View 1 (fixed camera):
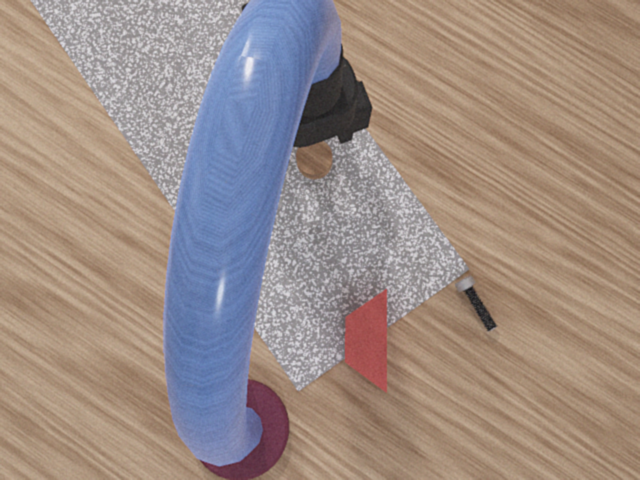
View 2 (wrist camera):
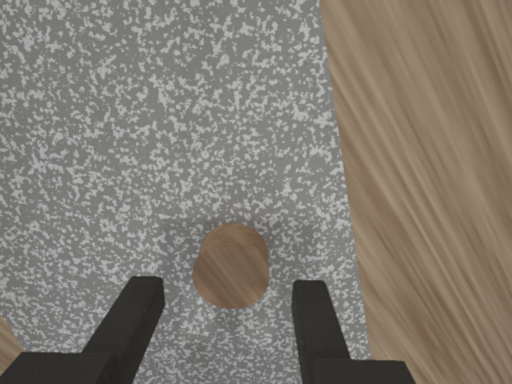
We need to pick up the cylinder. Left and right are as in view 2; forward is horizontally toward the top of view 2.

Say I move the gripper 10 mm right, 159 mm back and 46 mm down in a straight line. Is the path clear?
No
